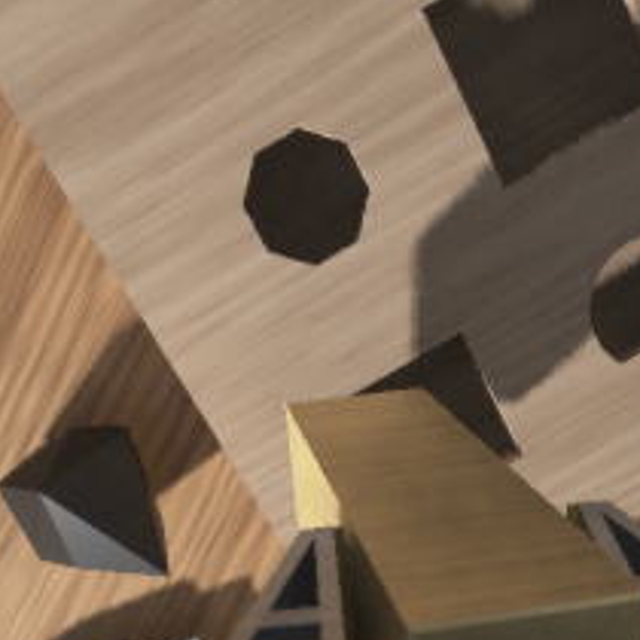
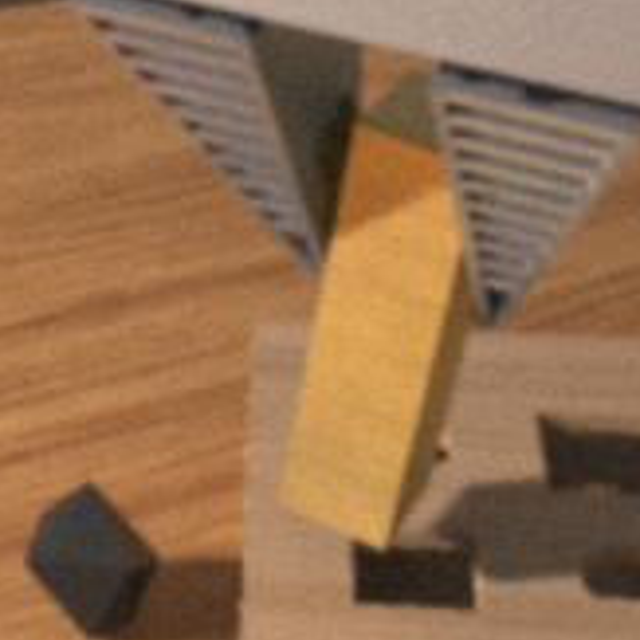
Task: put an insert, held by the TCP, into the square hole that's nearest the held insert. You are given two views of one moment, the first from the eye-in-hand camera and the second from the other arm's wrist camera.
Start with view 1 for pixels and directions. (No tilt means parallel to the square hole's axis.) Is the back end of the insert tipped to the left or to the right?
right

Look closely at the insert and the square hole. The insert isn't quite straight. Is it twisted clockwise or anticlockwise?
clockwise

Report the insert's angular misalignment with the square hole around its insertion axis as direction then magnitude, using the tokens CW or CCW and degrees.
CW 25

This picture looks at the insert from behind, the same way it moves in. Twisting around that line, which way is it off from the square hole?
Clockwise.

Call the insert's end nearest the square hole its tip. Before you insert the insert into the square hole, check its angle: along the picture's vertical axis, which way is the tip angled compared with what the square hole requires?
Up

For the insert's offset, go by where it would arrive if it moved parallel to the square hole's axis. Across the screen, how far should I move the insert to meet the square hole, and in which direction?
11 mm to the right

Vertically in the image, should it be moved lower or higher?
Higher
